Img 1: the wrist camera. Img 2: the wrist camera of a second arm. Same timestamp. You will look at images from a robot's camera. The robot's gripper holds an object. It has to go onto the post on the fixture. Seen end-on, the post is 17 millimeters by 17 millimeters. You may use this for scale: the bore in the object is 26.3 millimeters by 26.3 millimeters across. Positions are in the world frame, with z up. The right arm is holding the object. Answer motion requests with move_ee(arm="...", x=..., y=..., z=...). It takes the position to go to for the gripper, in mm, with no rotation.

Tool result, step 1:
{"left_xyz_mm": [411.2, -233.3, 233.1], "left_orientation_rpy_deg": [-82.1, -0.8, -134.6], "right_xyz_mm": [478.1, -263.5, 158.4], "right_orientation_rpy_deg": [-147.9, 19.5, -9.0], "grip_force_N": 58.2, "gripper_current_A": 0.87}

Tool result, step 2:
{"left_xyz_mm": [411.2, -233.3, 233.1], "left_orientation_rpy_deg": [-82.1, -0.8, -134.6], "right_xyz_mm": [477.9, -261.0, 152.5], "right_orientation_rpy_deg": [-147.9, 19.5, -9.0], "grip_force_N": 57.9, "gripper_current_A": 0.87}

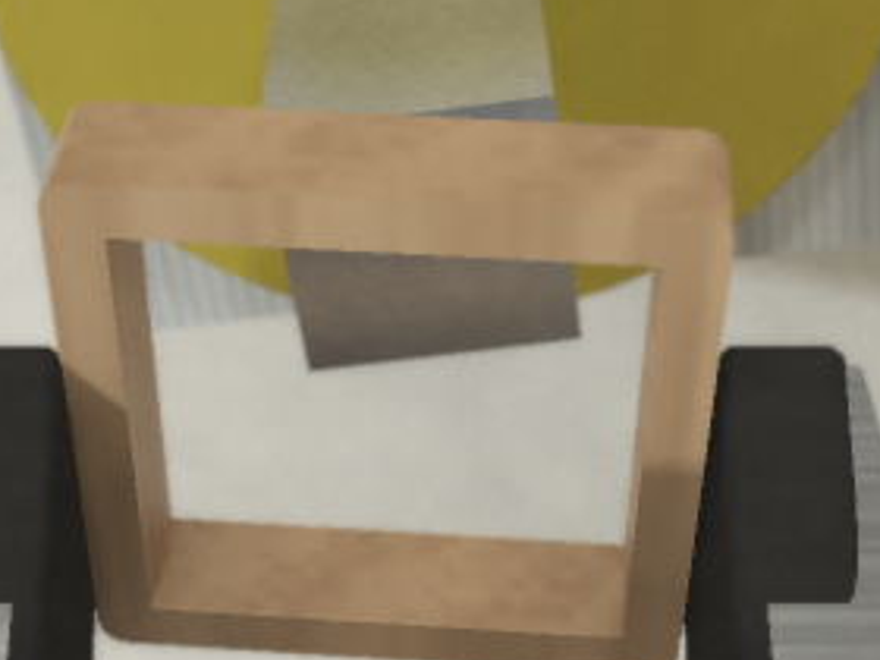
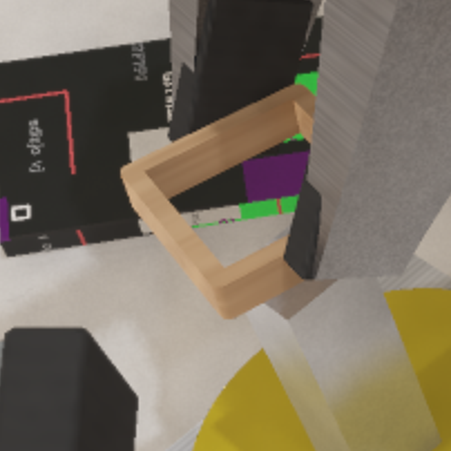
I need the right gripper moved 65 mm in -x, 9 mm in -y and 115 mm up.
move_ee(arm="right", x=412.9, y=-270.0, z=267.5)
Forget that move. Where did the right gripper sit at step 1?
[478.1, -263.5, 158.4]
